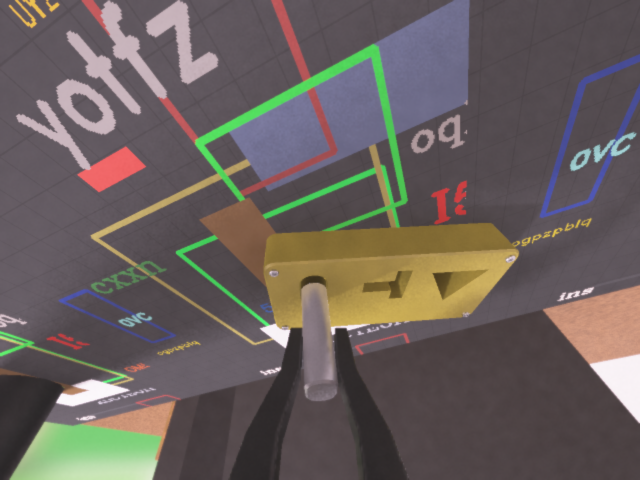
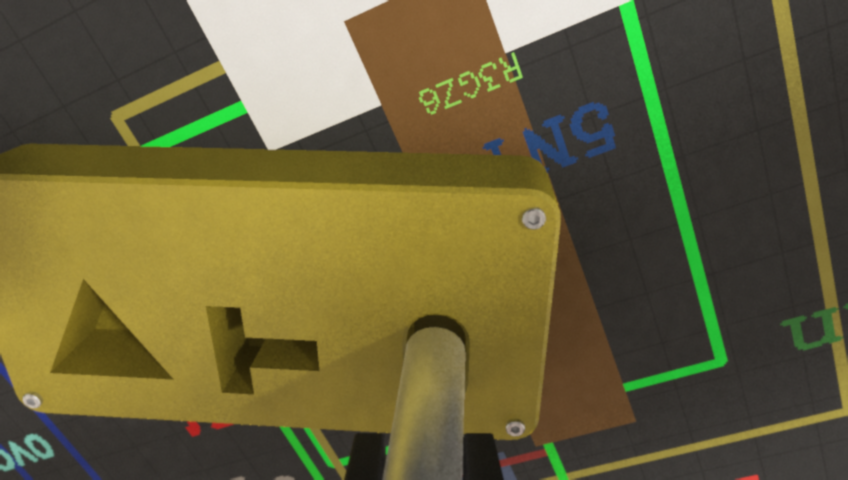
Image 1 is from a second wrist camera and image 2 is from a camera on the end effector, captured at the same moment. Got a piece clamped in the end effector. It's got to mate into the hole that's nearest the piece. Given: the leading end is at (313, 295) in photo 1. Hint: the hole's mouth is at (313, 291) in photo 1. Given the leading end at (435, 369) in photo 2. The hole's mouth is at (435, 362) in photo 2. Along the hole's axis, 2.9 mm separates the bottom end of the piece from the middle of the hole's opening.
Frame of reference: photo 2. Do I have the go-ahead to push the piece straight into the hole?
Yes. It's lined up and straight, so push it straight in.
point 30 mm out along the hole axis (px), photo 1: (318, 345)
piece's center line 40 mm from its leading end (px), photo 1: (320, 377)
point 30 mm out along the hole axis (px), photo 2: (425, 465)
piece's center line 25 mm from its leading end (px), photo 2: (427, 456)
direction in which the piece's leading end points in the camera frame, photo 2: [0.08, -0.43, 0.90]
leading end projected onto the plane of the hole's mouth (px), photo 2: (436, 361)
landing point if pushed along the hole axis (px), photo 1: (313, 291)
